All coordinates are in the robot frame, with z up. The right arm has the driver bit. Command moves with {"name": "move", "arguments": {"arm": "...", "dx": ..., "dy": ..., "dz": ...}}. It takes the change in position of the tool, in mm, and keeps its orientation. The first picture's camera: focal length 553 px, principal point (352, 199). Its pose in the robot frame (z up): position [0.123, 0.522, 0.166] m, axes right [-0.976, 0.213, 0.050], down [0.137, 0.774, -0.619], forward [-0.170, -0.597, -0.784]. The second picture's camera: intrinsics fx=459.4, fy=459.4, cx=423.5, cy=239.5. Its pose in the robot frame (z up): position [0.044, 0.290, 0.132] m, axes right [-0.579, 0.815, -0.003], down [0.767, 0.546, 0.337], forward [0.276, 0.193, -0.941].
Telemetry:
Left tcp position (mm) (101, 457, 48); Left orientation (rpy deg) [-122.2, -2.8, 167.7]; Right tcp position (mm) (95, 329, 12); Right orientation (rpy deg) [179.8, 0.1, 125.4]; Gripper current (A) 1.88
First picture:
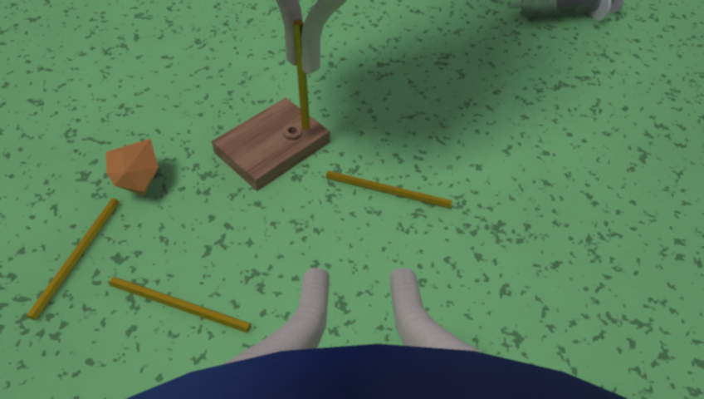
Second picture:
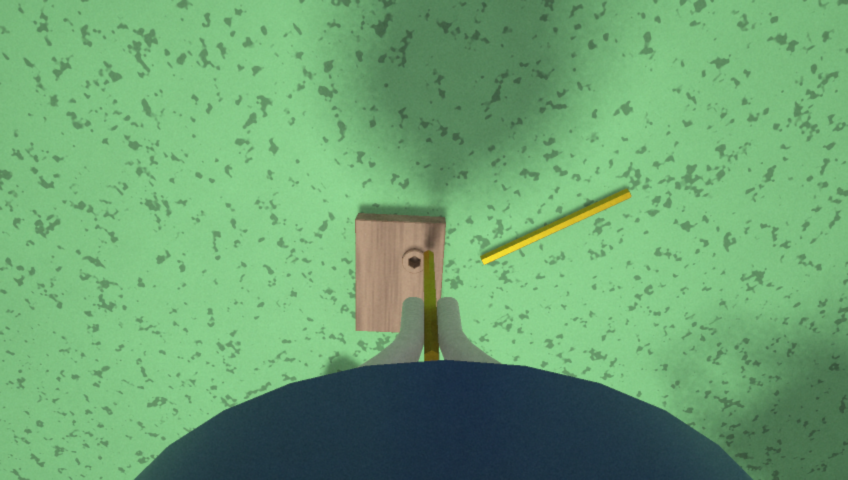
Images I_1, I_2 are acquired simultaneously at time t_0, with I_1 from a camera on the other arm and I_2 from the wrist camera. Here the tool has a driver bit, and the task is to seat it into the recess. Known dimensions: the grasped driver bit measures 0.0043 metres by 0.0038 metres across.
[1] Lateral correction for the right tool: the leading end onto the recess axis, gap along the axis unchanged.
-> {"name": "move", "arguments": {"arm": "right", "dx": 6, "dy": -2, "dz": 0}}
